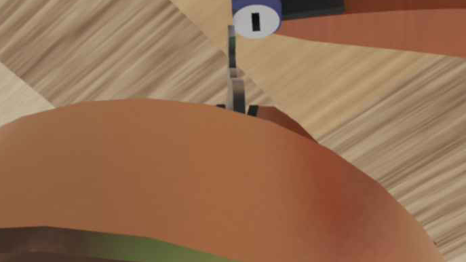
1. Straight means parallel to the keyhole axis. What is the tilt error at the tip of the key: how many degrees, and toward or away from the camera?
3° toward the camera

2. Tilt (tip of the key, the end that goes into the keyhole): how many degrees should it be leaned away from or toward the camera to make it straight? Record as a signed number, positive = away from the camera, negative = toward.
3°

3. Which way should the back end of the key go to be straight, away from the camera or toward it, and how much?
Toward the camera, 3 degrees.

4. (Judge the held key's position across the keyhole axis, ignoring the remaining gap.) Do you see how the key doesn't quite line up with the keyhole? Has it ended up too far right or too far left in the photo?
It's ended up too far left.

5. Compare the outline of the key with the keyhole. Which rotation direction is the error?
Clockwise

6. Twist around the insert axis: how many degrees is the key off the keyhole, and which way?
10°, clockwise

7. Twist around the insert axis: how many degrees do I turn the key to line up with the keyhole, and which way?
10°, counterclockwise

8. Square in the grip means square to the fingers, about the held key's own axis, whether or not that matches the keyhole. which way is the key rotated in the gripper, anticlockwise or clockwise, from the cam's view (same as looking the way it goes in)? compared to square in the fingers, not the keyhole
clockwise

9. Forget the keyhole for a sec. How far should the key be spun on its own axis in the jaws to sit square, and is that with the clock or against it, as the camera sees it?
10 degrees against the clock
